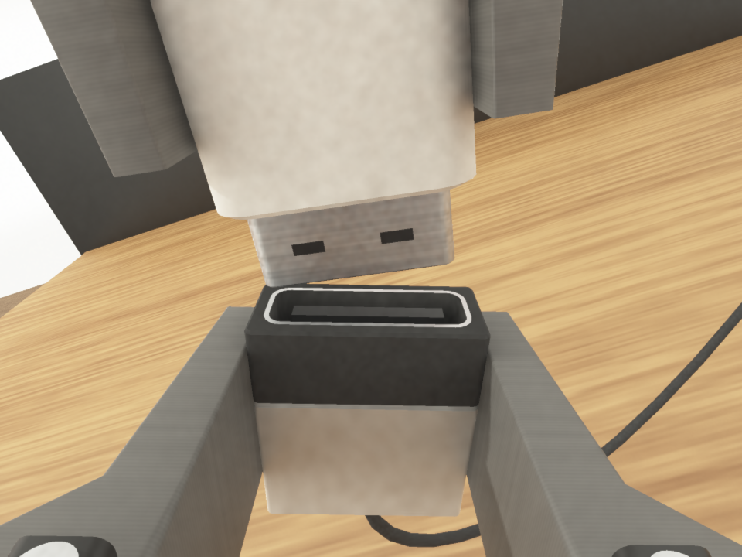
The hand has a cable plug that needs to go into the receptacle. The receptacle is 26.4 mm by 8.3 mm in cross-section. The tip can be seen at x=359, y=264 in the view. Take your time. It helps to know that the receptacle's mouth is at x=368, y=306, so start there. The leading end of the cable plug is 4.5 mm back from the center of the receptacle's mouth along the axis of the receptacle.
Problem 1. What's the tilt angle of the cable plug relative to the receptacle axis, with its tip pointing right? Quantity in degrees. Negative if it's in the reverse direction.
9.7

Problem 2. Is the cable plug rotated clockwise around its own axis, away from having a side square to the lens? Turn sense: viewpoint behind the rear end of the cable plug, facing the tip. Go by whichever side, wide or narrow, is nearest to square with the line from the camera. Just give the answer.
yes

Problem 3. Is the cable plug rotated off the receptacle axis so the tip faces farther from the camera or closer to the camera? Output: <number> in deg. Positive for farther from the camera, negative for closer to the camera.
-0.6

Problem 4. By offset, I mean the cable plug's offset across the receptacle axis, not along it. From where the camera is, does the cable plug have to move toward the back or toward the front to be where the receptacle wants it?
front

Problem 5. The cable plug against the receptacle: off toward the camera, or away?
away

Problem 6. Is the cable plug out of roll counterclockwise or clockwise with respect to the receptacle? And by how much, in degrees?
0.0 deg

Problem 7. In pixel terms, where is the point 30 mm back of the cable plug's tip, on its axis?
x=316, y=22

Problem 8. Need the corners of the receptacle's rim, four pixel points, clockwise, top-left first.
x=277, y=289, x=458, y=293, x=469, y=325, x=266, y=321

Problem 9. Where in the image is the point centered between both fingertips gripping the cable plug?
x=334, y=125

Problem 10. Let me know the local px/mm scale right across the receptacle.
7.3

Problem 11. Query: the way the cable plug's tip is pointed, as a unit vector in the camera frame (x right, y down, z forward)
[0.15, 0.88, 0.45]

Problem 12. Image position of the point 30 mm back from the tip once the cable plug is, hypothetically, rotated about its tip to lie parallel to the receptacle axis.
x=362, y=19

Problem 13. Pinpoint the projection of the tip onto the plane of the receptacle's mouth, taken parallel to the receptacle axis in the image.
x=359, y=292
